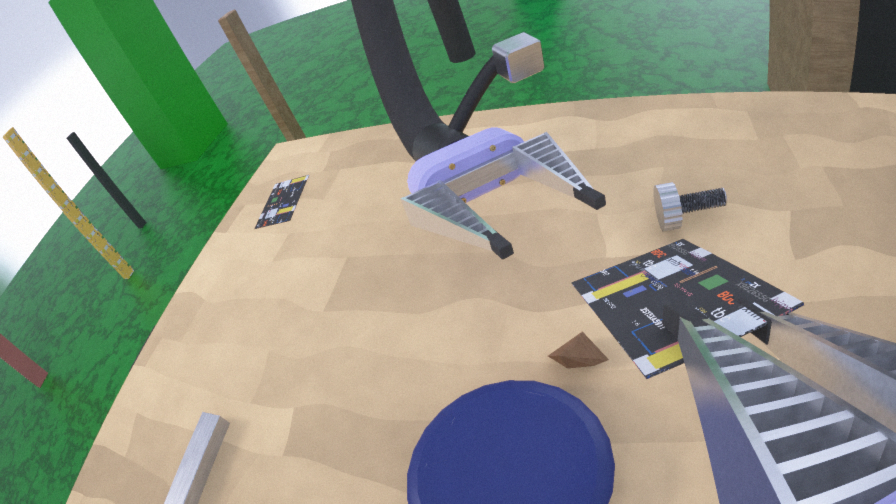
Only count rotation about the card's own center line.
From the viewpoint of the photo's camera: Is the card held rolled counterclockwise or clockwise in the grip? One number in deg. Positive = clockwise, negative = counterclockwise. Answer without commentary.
-17
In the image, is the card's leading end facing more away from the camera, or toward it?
Away
